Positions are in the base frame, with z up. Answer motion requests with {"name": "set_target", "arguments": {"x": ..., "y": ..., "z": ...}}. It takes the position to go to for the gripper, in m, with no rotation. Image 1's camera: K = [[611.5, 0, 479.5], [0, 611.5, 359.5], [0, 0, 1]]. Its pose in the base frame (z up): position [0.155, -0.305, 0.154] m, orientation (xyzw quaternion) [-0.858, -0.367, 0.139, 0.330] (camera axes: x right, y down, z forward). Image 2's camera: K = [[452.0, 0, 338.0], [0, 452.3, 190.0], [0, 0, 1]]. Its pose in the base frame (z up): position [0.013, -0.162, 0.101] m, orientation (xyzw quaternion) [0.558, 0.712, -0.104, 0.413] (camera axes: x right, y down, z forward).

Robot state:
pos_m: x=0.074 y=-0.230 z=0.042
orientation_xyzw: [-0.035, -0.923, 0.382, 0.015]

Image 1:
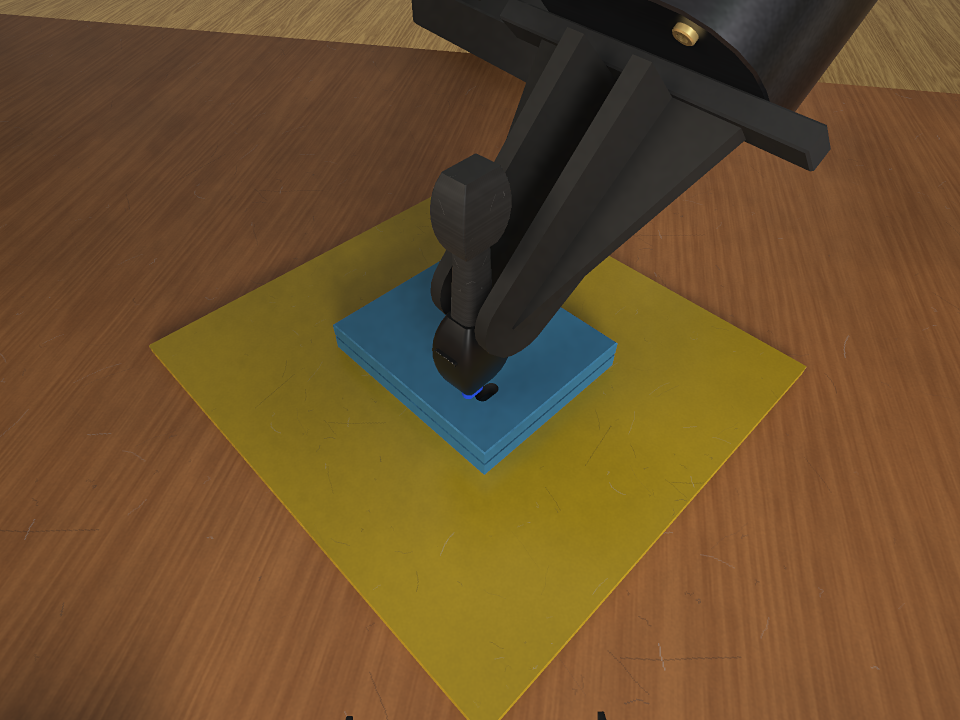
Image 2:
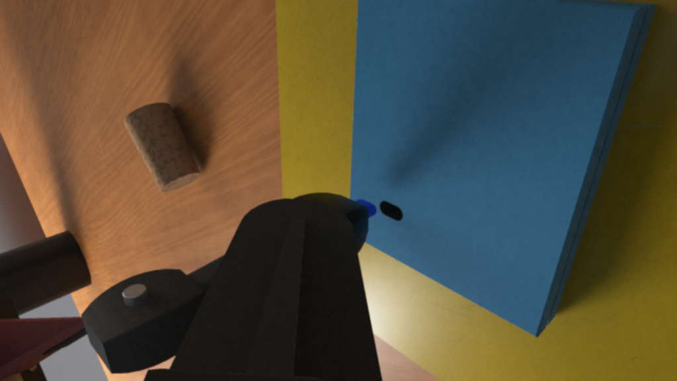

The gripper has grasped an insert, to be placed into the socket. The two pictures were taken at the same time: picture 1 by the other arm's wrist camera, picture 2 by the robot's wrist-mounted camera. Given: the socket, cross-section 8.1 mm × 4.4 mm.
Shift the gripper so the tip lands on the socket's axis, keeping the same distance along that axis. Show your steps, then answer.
Now at x=0.074 y=-0.230 z=0.042
Move by x=0.001 y=0.005 z=0.000
x: 0.074 + 0.001 = 0.075
y: -0.230 + 0.005 = -0.225
z: 0.042 + 0.000 = 0.042
=> {"name": "set_target", "arguments": {"x": 0.075, "y": -0.225, "z": 0.042}}
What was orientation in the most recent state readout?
[-0.035, -0.923, 0.382, 0.015]
